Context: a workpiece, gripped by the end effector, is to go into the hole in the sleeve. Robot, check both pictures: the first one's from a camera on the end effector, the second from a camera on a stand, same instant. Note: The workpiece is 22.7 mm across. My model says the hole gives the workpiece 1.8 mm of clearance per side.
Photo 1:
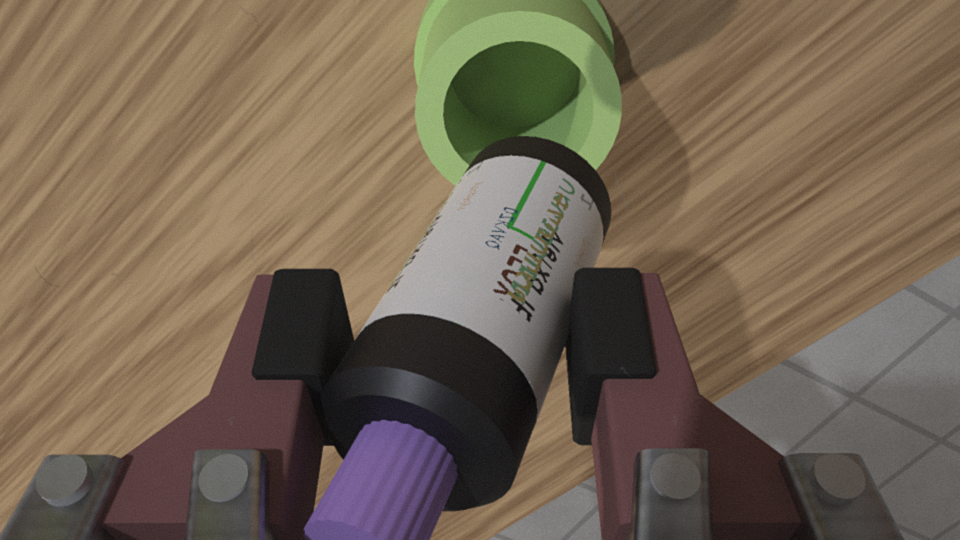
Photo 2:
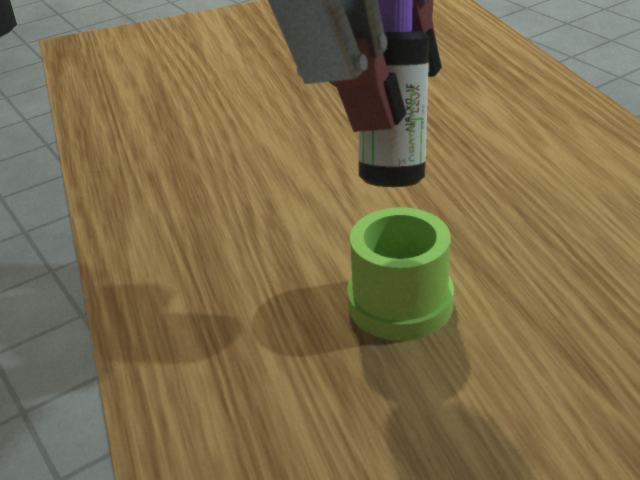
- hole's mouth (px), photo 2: (400, 236)
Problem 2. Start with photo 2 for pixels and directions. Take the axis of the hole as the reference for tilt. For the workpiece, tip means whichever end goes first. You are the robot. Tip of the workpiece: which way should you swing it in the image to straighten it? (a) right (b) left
a
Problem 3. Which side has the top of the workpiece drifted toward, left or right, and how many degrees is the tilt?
Right, 2°
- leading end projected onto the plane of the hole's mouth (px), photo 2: (392, 238)
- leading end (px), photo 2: (391, 180)
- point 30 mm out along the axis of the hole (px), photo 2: (399, 165)
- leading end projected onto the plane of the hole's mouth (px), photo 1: (531, 126)
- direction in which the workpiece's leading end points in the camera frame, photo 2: [0.00, 0.96, 0.29]
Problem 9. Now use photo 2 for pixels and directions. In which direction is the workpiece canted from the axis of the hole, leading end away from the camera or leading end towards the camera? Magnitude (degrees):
towards, 20°
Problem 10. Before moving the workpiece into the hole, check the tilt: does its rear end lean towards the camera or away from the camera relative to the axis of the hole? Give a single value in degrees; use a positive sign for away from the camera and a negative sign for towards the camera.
+20
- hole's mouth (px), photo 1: (518, 115)
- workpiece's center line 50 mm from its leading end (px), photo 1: (406, 458)
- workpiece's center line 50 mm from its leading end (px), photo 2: (394, 30)
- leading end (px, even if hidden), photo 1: (539, 195)
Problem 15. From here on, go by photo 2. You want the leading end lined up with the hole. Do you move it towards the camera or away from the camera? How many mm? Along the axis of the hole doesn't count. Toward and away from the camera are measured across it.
away, 1.5 mm
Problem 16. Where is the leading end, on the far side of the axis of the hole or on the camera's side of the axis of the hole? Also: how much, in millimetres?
camera's side, 1.5 mm
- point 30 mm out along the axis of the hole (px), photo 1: (525, 201)
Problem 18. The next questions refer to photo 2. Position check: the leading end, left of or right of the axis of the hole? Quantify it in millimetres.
left, 2.8 mm
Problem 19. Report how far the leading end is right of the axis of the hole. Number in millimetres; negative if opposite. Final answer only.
-2.8
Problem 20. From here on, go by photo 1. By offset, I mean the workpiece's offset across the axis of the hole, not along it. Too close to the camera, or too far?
Too far.
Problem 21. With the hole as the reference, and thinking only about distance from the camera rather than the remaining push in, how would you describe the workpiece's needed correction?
Closer to the camera
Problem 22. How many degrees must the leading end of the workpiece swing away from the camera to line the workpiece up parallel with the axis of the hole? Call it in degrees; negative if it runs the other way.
+4
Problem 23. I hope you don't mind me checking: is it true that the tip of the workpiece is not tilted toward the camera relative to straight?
No
